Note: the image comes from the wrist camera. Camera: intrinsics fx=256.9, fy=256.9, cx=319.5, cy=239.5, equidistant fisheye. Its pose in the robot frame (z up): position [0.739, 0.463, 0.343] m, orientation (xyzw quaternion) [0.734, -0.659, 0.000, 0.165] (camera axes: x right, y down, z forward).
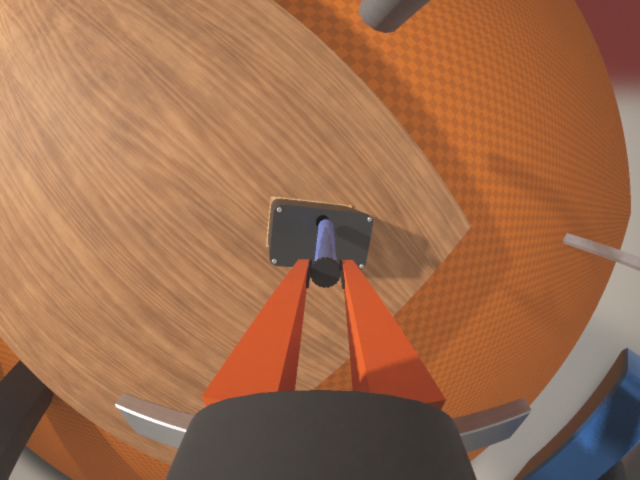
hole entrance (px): (322, 222)
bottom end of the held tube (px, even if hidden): (325, 226)
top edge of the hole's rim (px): (322, 215)
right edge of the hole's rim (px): (329, 221)
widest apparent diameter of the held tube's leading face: 13 px
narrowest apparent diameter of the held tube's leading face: 12 px
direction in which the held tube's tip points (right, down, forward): [0.02, -0.30, 0.95]
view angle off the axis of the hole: 17°

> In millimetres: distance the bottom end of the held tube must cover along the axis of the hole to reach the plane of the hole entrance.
Can't tell exactly from this far: about 2 to 30 mm. A closer look would settle it.
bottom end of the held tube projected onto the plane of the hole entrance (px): (322, 223)

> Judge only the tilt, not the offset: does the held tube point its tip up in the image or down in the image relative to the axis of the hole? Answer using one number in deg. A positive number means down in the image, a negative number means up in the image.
-3

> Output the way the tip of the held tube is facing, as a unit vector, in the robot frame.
[0.09, -0.23, -0.97]

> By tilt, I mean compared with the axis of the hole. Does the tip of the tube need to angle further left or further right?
Further left

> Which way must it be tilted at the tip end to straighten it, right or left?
left

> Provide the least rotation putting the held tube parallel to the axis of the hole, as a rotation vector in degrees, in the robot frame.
[13, 5, 0]

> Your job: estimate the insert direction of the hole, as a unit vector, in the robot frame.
[0.00, 0.00, -1.00]

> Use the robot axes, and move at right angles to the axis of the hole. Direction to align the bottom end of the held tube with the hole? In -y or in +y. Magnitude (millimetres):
+y, 0.3 mm
